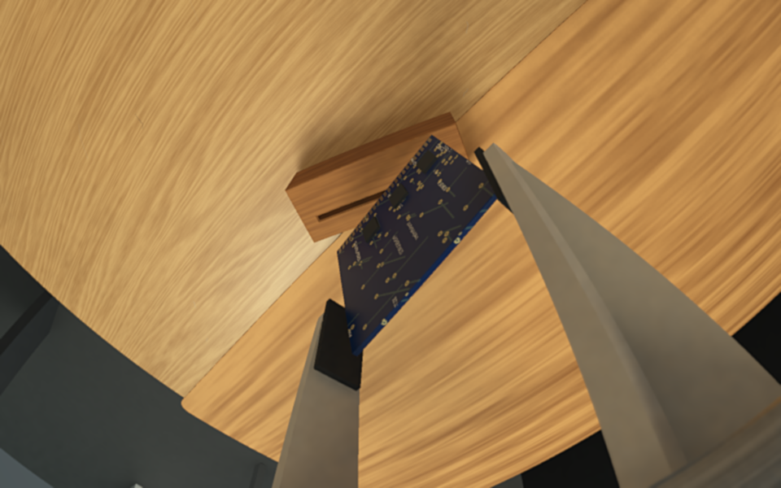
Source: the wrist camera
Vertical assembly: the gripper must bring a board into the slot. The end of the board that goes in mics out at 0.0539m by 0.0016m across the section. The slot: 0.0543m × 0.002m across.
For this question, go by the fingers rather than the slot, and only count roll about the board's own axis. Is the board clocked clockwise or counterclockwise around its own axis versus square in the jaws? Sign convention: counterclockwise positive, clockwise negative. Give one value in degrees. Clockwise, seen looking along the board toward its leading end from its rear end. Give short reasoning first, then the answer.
Across its leading end, its midline runs from [339, 250] to [431, 137]
Square in the fingers, that would run from [339, 251] to [431, 137]
So it's rolled about 0°
=> 0
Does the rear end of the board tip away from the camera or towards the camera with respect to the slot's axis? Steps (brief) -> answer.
Leading end at [384, 195]
50 mm back along its center line: [417, 261]
If it were straight, that would be at [376, 276]
The difference has a component of 16.2 px towards the camera
At about 3.43 px/mm, that's 16.2 / 3.43 = 4.7 mm
Its rear end leans asin(4.7 / 50) = 5° that way, so its leading end points away from the camera
=> Towards
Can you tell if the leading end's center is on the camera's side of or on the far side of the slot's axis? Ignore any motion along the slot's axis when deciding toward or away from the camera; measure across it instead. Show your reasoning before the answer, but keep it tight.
Leading end at [384, 195], slot at [383, 194]
Gap along the axis ≈ 7.5 mm
Pushed straight in, it lands at [384, 187]
Its miss has a component of 6.9 px towards the camera
Scale that way ≈ 2.5 px/mm
Offset = 6.9 / 2.5 = 2.8 mm
=> Camera's side
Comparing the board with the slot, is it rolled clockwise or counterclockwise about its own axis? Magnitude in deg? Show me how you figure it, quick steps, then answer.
Across its leading end, its midline runs from [339, 250] to [431, 137]
Matched to the slot, that would run from [316, 227] to [451, 164]
So it's rolled about 28° counterclockwise
=> Counterclockwise, 28°
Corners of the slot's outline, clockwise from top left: [317, 216], [450, 166], [452, 171], [320, 220]
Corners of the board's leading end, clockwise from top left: [430, 135], [433, 138], [341, 252], [337, 249]
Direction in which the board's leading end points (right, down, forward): [-0.18, -0.42, 0.89]
